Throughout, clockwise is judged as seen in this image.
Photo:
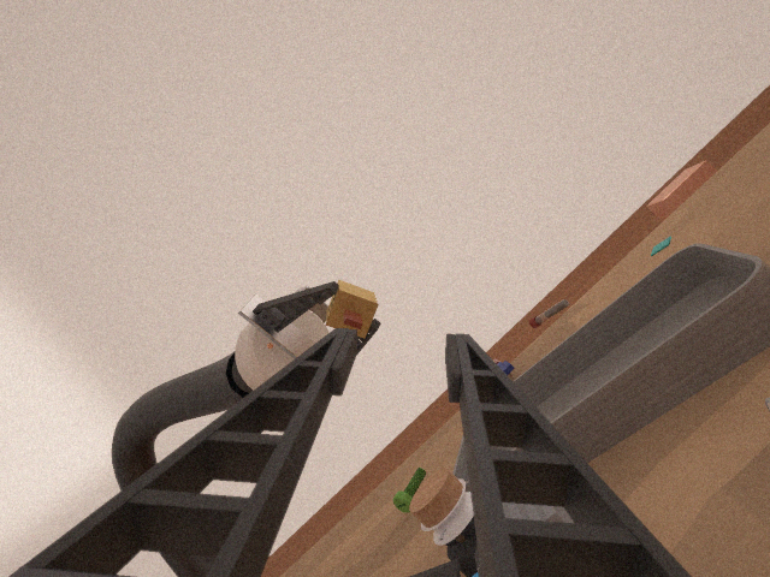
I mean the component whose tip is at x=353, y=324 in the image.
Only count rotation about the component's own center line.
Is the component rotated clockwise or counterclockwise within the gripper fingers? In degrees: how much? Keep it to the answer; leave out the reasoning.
23 deg counterclockwise
